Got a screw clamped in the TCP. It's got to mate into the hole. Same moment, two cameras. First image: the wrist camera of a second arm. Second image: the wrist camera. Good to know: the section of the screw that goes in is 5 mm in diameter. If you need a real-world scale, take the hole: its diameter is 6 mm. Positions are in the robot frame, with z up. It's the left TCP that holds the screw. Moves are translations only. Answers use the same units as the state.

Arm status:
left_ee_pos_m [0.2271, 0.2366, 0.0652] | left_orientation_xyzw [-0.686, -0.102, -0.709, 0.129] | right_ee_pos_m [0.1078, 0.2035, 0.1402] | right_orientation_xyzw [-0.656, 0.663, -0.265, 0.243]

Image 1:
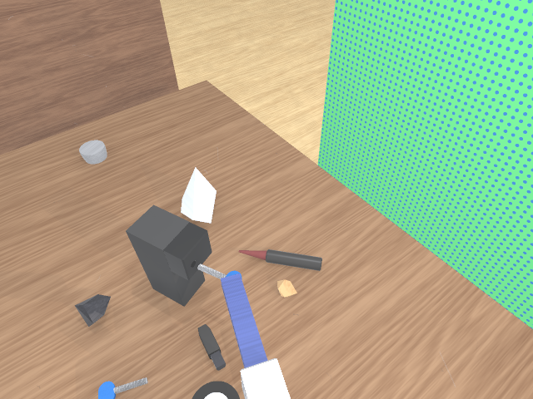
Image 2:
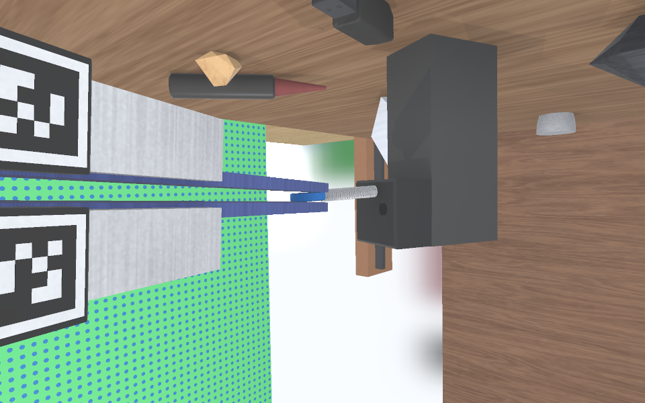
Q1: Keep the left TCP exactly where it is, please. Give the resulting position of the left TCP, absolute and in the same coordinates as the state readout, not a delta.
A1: [0.2271, 0.2366, 0.0652]
